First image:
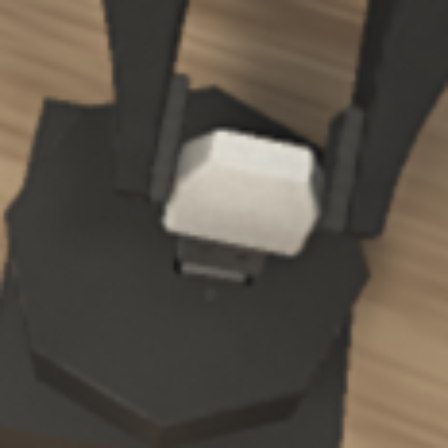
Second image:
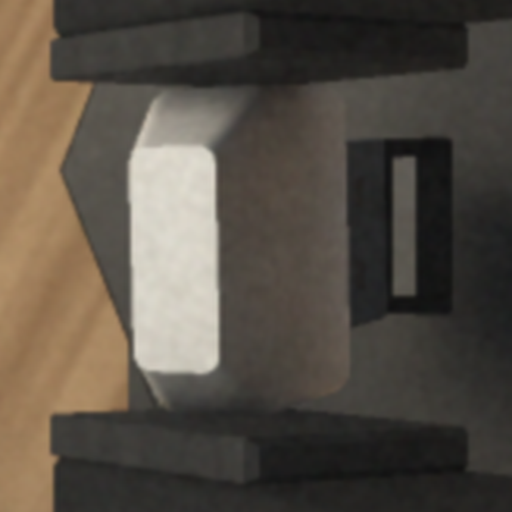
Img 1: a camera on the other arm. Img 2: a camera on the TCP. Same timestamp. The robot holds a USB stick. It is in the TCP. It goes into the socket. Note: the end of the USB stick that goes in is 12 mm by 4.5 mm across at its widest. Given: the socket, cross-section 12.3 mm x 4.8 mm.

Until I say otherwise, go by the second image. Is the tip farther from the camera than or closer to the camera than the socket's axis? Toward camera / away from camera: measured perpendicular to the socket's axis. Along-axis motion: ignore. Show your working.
The second image: tip at (350, 228), socket at (415, 226)
The first image: tip at (219, 255), socket at (214, 264)
Let g be the gap along the axis, d the offset away from the second image's camera, and s the offset downward in the second image
s ≈ 0.2 mm
In the second image it looks 3.9 mm out along the axis: 0.26 g + 0.97 d = 3.9
In the first image it looks 1.5 mm out along the axis: 0.41 g - 0.91 d + 0.05 s = 1.5
Solving: g = 7.9 mm, d = 1.9 mm
So: farther
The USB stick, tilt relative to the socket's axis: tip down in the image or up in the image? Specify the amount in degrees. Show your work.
Tip at (350, 228)
30 mm back along its center line: (179, 258)
If it were straight, that would be at (180, 225)
The difference has a component of 33.5 px down in the image
At about 18.13 px/mm, that's 33.5 / 18.13 = 1.8 mm
Its back end leans asin(1.8 / 30) = 3° that way, so its tip points up in the image
So: 3° up
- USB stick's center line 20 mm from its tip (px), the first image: (245, 195)
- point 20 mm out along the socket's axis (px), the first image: (229, 206)
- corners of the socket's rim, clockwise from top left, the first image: (177, 243), (256, 257), (252, 285), (172, 272)
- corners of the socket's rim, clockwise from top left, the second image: (378, 138), (452, 136), (452, 315), (378, 314)
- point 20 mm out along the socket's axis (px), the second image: (321, 223)
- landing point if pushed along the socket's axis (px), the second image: (385, 229)
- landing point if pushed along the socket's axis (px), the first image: (214, 276)
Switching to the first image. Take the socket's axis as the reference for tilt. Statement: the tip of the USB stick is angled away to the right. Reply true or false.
false
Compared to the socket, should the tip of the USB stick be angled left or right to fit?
Right.
